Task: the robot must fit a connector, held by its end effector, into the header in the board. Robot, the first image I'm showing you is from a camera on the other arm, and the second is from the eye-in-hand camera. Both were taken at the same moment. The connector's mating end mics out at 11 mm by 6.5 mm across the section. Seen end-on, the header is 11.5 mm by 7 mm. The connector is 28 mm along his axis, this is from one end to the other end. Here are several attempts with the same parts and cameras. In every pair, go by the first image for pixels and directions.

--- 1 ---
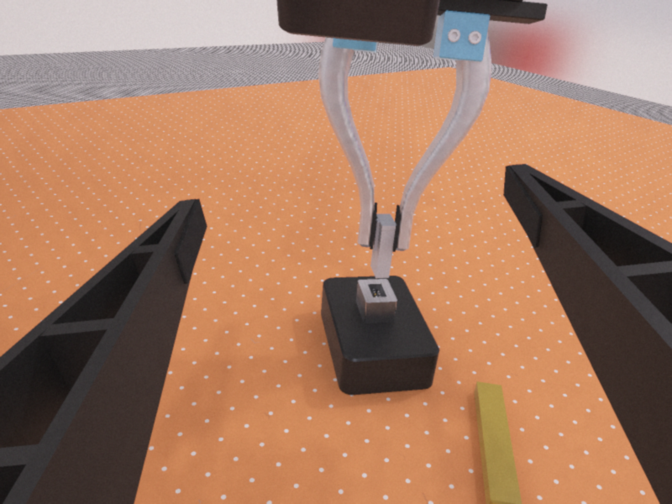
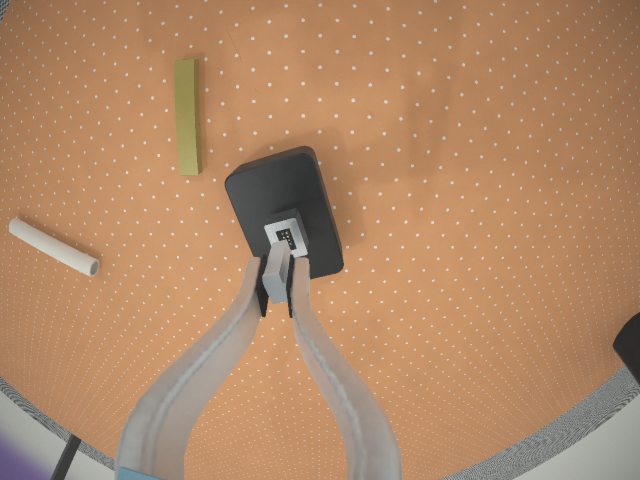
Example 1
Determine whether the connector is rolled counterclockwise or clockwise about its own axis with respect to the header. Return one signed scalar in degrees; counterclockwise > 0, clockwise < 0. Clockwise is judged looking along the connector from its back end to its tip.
0
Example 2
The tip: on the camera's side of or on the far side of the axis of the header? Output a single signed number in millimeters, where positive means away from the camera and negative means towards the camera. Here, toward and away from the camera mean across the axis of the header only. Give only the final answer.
0.0
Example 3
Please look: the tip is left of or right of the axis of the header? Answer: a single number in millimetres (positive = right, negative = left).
0.0
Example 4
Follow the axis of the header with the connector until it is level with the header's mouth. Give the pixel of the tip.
[377, 290]

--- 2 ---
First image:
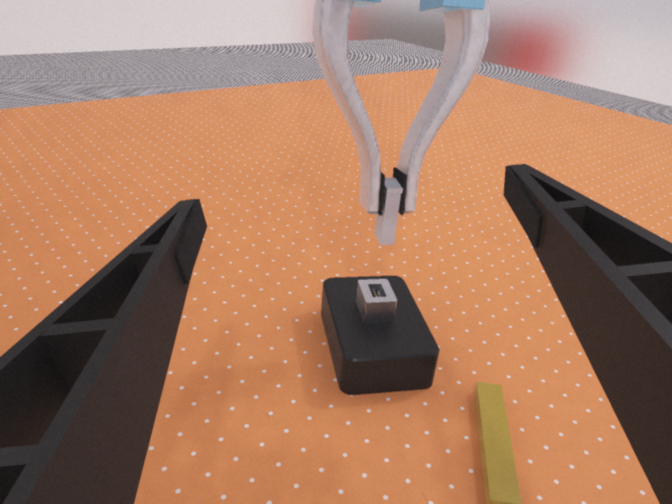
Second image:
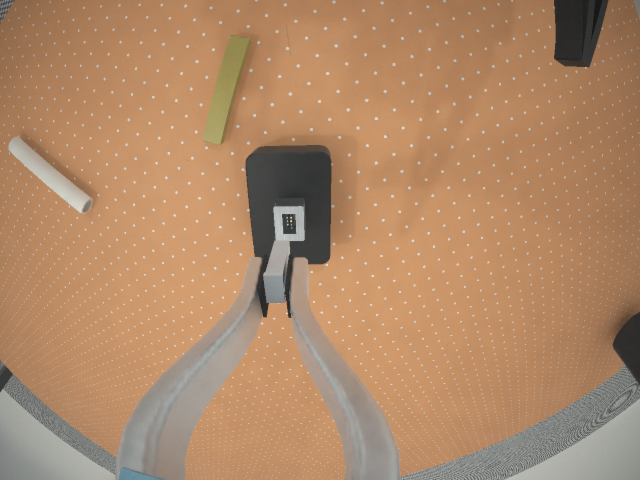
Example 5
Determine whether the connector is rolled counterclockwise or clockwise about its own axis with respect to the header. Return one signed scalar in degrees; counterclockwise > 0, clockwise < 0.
0
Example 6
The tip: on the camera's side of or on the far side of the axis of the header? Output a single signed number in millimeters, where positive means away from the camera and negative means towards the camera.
+0.2
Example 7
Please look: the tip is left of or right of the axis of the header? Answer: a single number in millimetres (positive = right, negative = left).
+0.1
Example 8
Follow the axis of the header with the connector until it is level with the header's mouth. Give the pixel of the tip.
[377, 290]

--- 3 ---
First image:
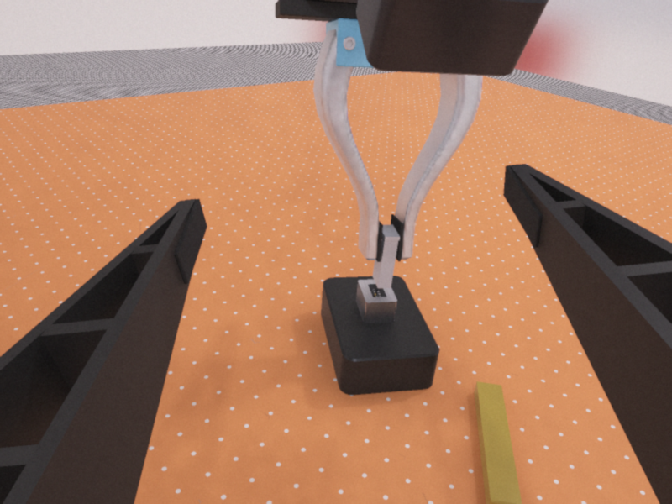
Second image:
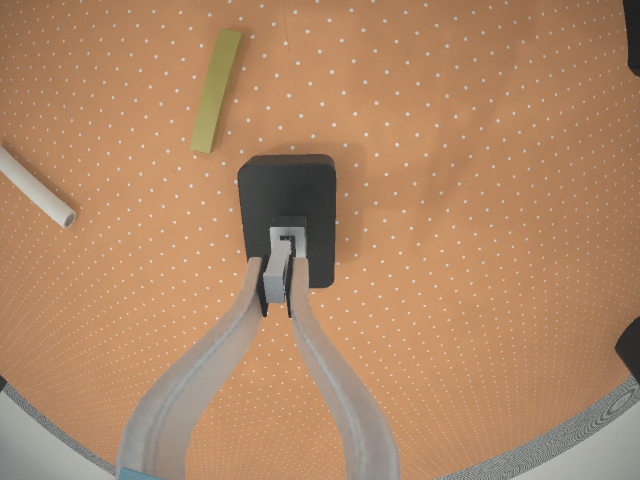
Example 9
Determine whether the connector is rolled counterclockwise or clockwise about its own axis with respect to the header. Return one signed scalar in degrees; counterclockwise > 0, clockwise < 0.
0
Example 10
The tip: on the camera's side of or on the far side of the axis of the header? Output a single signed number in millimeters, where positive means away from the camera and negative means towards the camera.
-0.2
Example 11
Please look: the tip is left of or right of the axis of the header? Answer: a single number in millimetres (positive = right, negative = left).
+1.6
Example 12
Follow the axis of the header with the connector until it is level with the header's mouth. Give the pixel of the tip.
[380, 291]

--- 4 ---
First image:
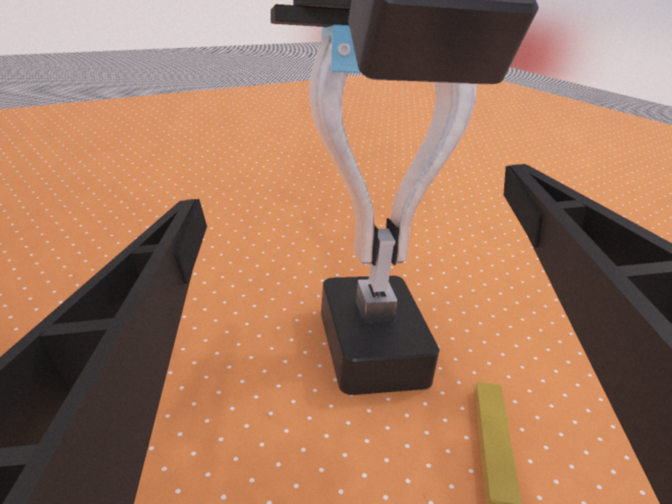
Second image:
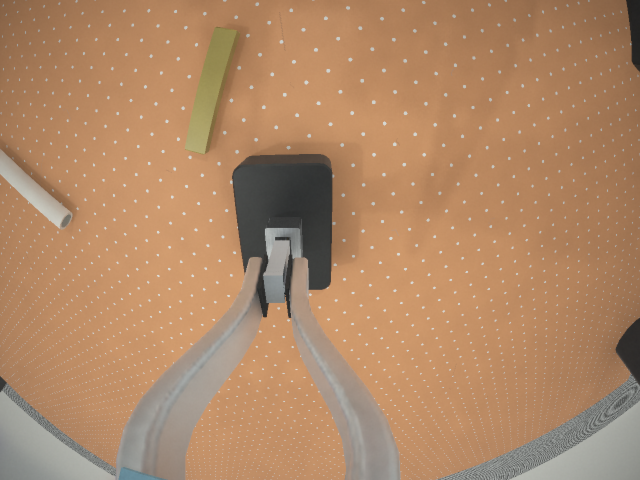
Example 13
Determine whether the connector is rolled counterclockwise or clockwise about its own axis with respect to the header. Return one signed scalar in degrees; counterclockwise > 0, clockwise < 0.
0
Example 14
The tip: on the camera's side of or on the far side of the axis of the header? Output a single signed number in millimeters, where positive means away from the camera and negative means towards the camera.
0.0
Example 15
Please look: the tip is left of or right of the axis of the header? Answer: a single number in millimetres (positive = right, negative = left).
0.0
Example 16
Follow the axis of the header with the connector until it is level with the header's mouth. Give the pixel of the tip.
[377, 290]

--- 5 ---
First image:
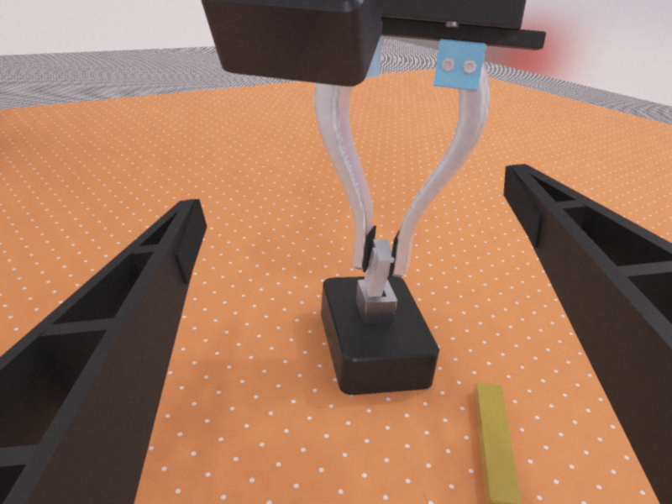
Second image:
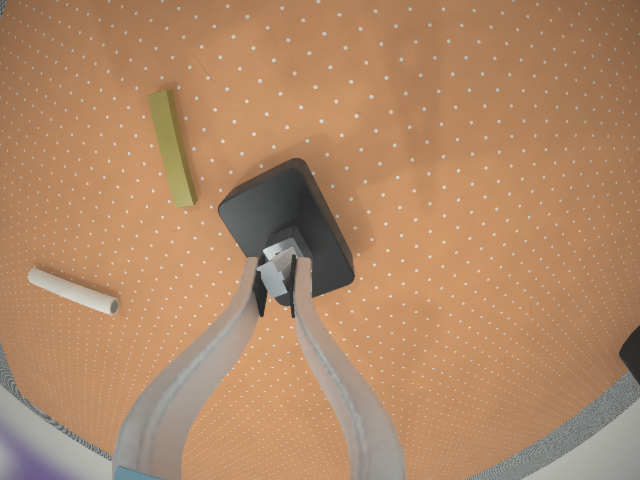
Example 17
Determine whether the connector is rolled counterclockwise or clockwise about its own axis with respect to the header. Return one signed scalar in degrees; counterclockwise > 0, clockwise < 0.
+1
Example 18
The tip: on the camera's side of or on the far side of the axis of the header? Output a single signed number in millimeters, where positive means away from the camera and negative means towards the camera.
-1.3
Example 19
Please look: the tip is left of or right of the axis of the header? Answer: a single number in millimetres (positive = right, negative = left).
-2.4
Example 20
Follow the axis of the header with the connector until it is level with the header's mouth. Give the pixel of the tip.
[372, 291]
